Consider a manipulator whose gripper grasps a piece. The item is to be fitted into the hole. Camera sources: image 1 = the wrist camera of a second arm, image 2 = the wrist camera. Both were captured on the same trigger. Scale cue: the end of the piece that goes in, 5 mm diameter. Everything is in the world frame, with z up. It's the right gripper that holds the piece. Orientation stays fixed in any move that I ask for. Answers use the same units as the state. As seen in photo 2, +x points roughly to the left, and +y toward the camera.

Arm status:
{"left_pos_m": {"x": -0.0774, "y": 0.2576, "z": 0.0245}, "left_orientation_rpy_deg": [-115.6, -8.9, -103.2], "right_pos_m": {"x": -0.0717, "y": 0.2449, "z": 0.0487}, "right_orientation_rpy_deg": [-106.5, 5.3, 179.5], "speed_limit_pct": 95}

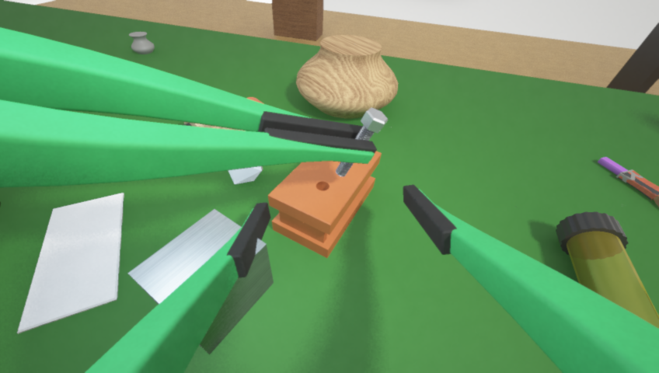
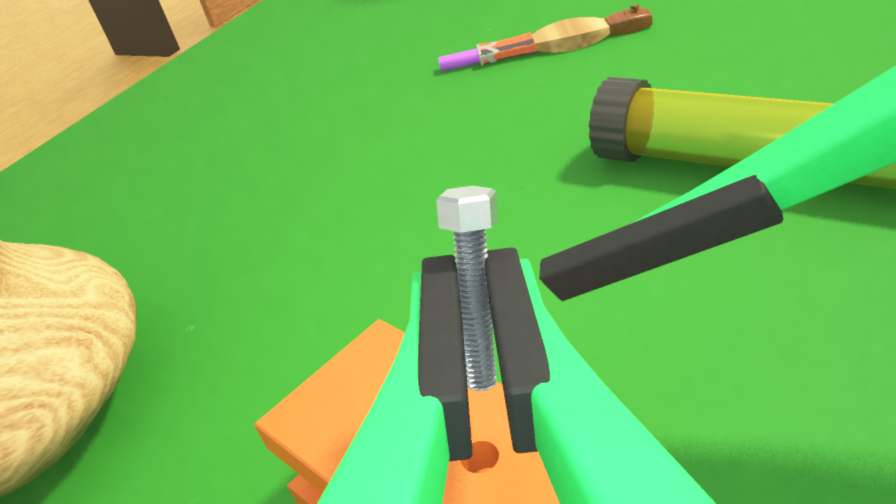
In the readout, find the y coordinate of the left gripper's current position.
0.2576 m
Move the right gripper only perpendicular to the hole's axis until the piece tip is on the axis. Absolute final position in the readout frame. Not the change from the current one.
{"x": -0.0693, "y": 0.2518, "z": 0.0487}
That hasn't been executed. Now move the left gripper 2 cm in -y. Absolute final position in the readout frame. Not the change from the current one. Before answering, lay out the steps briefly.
Now at {"x": -0.0774, "y": 0.2576, "z": 0.0245}
Move by {"x": 0.0000, "y": -0.0200, "z": 0.0000}
x: -0.0774 + 0.0000 = -0.0774
y: 0.2576 - 0.0200 = 0.2376
z: 0.0245 + 0.0000 = 0.0245
So: {"x": -0.0774, "y": 0.2376, "z": 0.0245}
